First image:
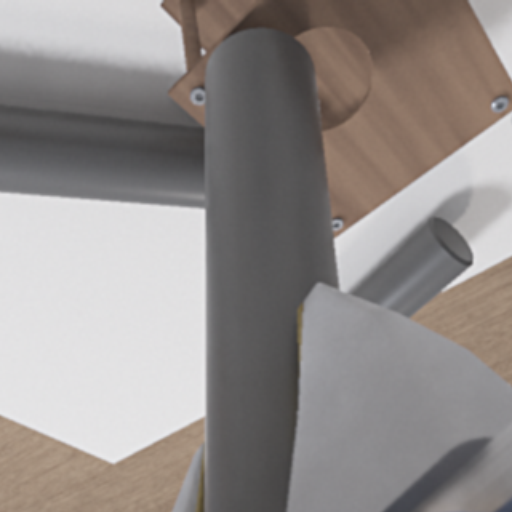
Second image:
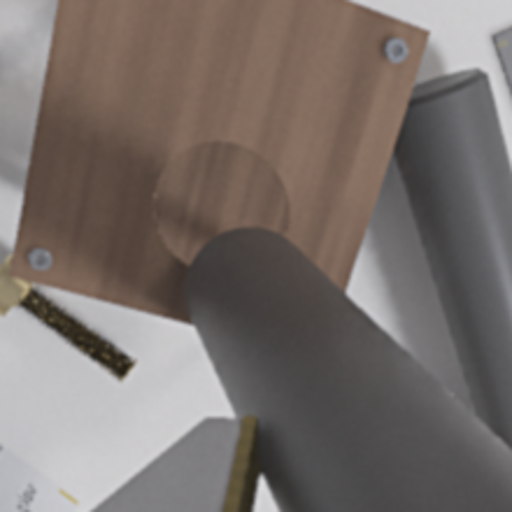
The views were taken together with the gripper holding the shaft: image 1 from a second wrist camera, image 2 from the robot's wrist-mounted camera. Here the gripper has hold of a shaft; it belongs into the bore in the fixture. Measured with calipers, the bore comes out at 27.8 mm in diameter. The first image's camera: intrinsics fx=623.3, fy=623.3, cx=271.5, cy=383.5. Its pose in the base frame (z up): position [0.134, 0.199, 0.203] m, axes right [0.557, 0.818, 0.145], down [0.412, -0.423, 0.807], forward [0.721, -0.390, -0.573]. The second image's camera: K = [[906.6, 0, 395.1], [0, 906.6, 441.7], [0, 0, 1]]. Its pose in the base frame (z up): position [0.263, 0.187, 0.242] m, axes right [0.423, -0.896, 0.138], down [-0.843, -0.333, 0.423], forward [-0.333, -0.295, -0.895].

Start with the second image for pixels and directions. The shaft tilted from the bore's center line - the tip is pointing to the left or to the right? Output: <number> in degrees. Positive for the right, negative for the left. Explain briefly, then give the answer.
Tip at (248, 290)
50 mm back along its center line: (305, 369)
If it were straight, that would be at (246, 374)
The difference has a component of 58.9 px to the right
At about 6.17 px/mm, that's 58.9 / 6.17 = 9.5 mm
Its rear end leans asin(9.5 / 50) = 11° that way, so its tip points to the left
Answer: -11

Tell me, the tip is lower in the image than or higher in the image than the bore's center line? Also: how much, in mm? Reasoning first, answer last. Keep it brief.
Tip at (248, 290), bore at (222, 211)
Gap along the axis ≈ 2.5 mm
Pushed straight in, it lands at (248, 286)
Its miss has a component of 76.1 px toward the bottom of the picture
Scale that way ≈ 4.75 px/mm
Offset = 76.1 / 4.75 = 16.0 mm
Answer: lower, 16.0 mm
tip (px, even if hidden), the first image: (260, 76)
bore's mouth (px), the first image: (320, 83)
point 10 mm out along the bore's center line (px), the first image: (328, 104)
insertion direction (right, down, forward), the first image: [-0.14, -0.81, 0.57]
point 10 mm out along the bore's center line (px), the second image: (220, 221)
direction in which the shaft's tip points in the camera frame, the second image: [-0.32, -0.40, 0.86]
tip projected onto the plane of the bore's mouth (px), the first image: (258, 71)
